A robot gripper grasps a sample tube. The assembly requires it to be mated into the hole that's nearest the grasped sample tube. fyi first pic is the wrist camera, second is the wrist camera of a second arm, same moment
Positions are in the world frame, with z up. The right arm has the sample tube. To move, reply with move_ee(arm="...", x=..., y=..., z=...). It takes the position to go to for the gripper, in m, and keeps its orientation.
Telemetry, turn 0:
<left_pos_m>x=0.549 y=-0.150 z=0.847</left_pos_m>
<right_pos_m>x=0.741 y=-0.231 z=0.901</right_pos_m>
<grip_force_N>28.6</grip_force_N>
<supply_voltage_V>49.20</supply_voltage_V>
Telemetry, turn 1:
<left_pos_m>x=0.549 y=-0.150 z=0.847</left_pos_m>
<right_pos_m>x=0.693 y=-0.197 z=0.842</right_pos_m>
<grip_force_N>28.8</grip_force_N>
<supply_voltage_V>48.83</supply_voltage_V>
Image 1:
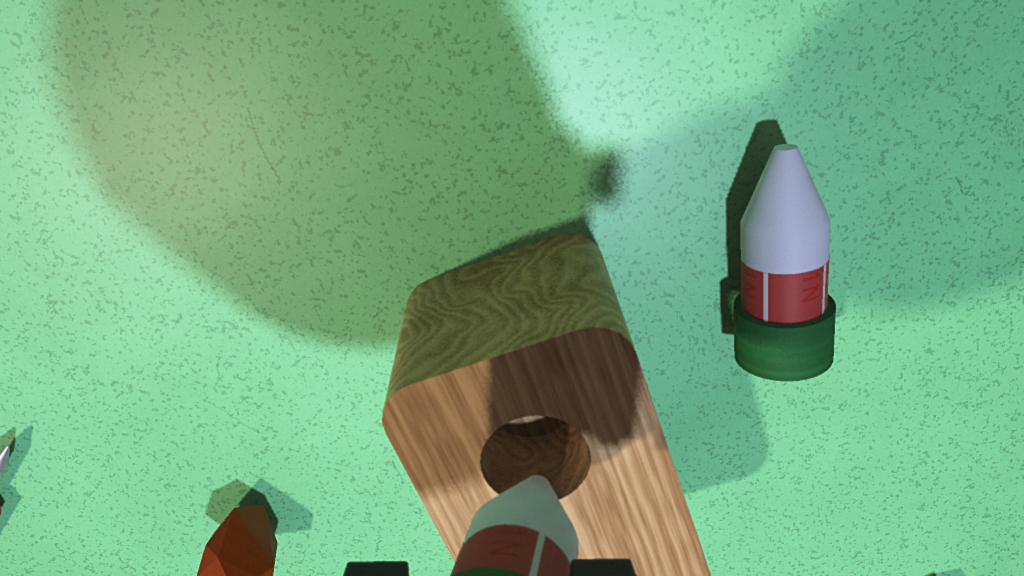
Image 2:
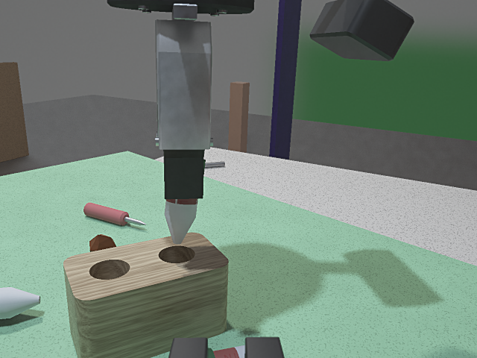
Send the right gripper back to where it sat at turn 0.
move_ee(arm="right", x=0.741, y=-0.231, z=0.901)

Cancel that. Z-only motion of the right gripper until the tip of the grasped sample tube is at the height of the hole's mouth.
move_ee(arm="right", x=0.693, y=-0.197, z=0.835)
